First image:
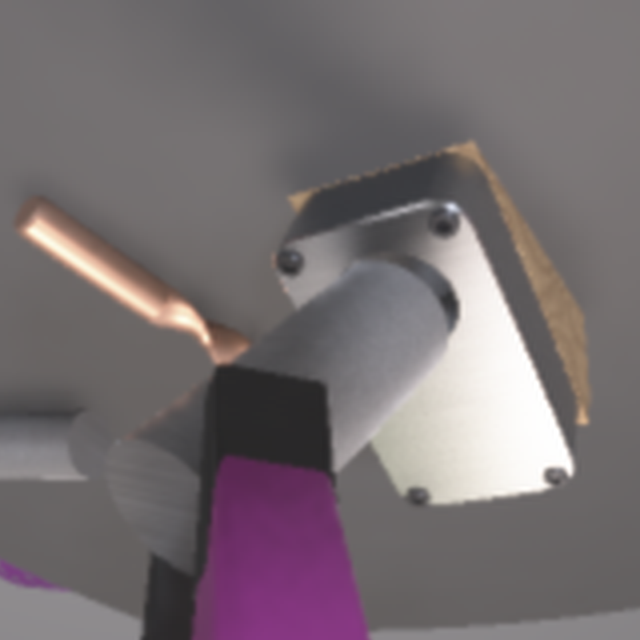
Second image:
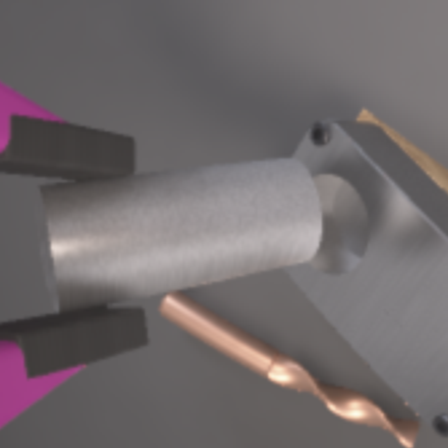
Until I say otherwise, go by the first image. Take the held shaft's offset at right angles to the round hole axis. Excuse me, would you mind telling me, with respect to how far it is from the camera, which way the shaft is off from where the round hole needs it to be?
Too near the camera
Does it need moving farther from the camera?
Yes.
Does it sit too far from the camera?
No.
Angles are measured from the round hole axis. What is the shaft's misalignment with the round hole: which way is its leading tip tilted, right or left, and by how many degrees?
Right, 19 degrees
